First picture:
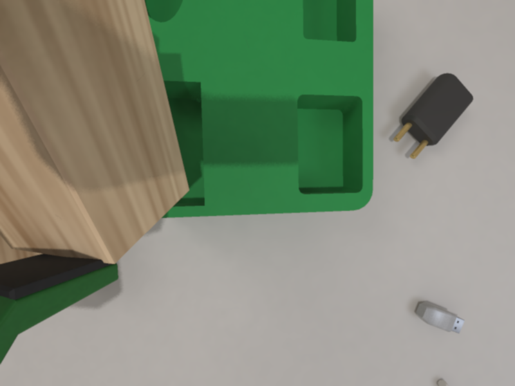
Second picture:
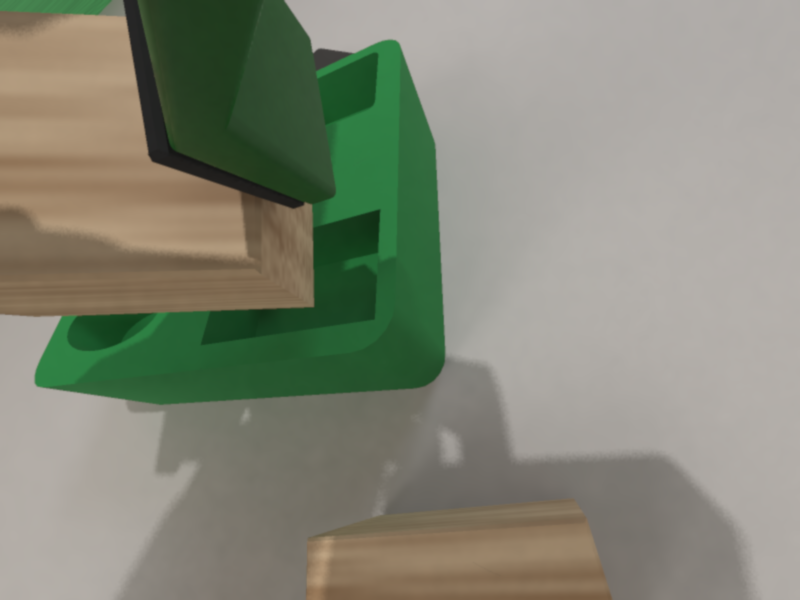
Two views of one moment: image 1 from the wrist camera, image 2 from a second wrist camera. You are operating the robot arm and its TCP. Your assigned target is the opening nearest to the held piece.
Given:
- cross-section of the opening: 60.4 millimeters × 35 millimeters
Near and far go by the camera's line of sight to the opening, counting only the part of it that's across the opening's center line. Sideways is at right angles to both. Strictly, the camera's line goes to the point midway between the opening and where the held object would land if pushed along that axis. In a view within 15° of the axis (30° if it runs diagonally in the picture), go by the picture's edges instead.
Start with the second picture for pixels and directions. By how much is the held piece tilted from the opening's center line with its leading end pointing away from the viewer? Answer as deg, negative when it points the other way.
+33.5

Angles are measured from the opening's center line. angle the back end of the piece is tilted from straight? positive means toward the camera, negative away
+33.5°

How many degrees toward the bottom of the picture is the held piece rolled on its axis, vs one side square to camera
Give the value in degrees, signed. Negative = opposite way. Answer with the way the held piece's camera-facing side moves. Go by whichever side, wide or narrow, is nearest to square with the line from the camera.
-30.8

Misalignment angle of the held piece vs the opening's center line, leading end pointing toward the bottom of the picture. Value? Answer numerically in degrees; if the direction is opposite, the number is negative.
-0.6

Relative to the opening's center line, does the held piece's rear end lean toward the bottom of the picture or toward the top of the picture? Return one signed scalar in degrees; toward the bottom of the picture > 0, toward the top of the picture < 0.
+0.6

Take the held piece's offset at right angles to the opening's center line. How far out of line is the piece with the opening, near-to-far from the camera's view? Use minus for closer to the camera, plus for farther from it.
+2.5 mm

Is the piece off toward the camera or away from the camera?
away from the camera
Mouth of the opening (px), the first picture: [165, 144]
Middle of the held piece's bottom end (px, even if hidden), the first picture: [128, 112]
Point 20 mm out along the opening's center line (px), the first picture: [150, 134]
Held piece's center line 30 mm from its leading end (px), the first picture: [33, 133]
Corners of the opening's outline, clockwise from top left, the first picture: [123, 79], [200, 82], [204, 205], [129, 208]
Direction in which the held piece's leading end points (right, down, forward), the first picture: [0.21, -0.49, 0.85]
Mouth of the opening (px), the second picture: [287, 279]
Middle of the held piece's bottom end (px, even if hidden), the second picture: [183, 240]
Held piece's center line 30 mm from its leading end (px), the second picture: [65, 176]
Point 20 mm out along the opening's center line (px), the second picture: [234, 242]
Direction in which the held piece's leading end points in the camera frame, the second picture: [-0.09, 0.11, 0.99]
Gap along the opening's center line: 28.5 mm
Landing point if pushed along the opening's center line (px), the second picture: [270, 293]
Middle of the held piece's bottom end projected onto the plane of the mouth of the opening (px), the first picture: [157, 132]

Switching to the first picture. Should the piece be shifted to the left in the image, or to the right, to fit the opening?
It should be shifted to the right.

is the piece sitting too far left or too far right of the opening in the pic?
too far left
